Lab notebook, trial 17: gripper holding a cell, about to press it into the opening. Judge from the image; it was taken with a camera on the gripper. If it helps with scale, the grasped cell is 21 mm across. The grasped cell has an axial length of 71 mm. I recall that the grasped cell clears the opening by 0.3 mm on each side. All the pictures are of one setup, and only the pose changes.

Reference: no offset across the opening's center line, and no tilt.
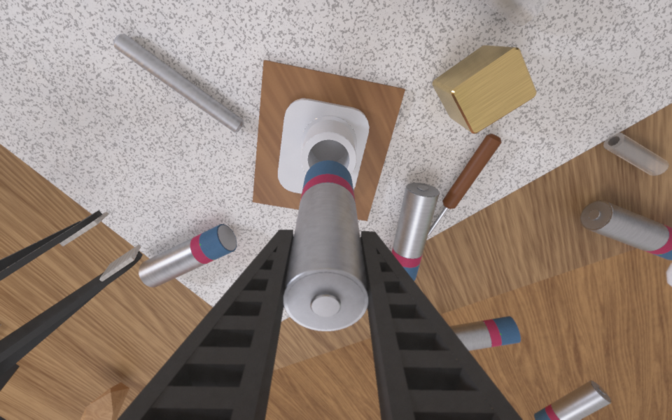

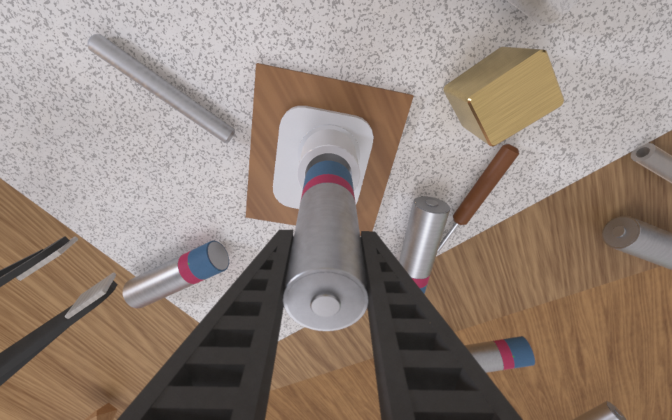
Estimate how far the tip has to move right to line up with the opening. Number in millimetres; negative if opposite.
0
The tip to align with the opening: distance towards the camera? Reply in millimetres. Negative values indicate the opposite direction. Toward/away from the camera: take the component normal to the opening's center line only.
0
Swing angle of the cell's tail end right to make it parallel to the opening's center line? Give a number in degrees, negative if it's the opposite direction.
0
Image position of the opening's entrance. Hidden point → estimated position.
(328, 175)

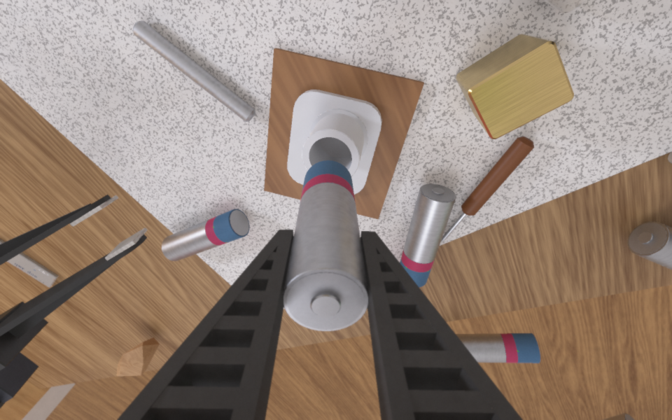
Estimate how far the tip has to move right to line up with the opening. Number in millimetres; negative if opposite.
-3
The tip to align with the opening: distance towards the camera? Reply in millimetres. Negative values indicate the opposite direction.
1
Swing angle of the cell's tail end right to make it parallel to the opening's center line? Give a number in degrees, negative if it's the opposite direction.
-8
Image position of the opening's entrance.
(330, 158)
